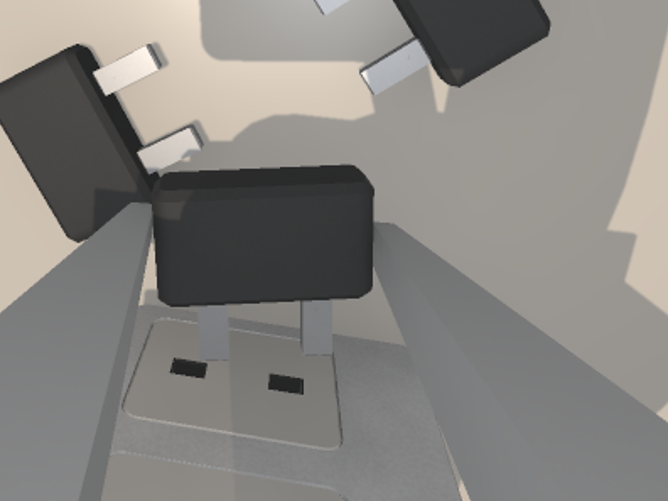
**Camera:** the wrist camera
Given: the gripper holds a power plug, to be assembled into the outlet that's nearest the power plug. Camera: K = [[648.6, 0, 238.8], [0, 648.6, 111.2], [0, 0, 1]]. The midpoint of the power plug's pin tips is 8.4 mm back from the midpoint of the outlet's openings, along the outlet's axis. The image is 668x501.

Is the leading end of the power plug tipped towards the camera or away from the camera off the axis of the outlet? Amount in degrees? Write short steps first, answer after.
If it were straight, the power plug would be seen about 56° from end-on
It's seen about 56° from end-on
Its tail end leans 56 - 56 = 0°
=> 0°
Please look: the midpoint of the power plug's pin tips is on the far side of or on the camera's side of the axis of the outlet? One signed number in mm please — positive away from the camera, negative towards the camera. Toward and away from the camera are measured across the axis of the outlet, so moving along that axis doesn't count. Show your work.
Leading end at (265, 353), outlet at (237, 375)
Gap along the axis ≈ 8.4 mm
Pushed straight in, it lands at (260, 387)
Its miss has a component of 6.7 px towards the camera
Scale that way ≈ 2.9 px/mm
Offset = 6.7 / 2.9 = 2.3 mm
=> -2.3
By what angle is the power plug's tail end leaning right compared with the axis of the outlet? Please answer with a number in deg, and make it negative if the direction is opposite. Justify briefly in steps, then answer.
Leading end at (265, 353)
30 mm back along its center line: (262, 224)
If it were straight, that would be at (286, 226)
The difference has a component of 23.5 px left
At about 4.89 px/mm, that's 23.5 / 4.89 = 4.8 mm
Its tail end leans asin(4.8 / 30) = 9° that way, so its leading end points right
=> -9
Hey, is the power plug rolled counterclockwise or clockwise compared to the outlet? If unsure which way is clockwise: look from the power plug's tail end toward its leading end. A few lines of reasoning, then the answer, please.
Across its leading end, its midline runs from (200, 357) to (330, 350)
Matched to the outlet, that would run from (200, 352) to (331, 355)
So it's rolled about 7° counterclockwise
=> counterclockwise
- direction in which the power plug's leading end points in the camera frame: [0.03, 0.97, 0.23]
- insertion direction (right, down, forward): [-0.13, 0.96, 0.25]
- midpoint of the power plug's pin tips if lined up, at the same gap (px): (242, 343)
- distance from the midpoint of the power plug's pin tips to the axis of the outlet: 5.9 mm
